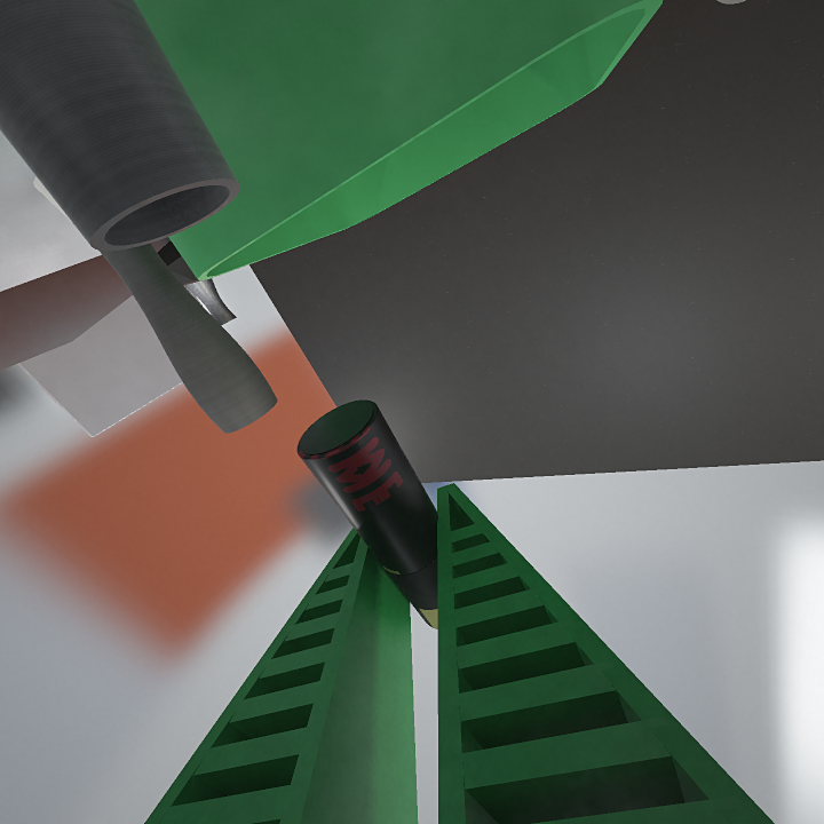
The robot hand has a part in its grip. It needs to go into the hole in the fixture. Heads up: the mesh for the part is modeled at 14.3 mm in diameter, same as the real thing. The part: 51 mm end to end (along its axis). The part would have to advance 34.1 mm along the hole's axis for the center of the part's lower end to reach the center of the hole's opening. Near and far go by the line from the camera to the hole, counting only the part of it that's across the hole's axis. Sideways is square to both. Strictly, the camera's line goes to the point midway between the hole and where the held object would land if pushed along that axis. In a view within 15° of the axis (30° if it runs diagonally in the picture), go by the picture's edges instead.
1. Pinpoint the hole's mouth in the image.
(171, 216)
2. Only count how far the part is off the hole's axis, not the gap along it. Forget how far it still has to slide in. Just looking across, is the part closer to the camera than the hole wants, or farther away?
closer
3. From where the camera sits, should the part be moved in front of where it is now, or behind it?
behind
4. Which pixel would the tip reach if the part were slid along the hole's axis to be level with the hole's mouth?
(190, 195)
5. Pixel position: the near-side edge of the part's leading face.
(348, 442)
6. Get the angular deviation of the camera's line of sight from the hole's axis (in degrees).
77.1°
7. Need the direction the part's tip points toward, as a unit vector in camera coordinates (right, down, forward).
[-0.40, -0.78, -0.48]
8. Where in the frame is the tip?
(336, 425)
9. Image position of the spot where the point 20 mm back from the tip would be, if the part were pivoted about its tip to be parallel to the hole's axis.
(392, 514)
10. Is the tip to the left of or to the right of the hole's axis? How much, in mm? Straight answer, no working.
right, 3.2 mm
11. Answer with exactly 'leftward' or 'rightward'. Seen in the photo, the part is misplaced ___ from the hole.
rightward
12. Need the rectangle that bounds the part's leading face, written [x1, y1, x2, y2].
[295, 398, 376, 457]
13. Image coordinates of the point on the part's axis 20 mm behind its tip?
(390, 509)
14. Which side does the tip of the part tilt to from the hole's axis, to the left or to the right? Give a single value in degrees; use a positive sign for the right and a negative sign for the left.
-0.9
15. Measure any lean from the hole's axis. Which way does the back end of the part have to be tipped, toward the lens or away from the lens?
Toward the lens
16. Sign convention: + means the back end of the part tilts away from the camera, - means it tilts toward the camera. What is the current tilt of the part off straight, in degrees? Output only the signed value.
+3.8
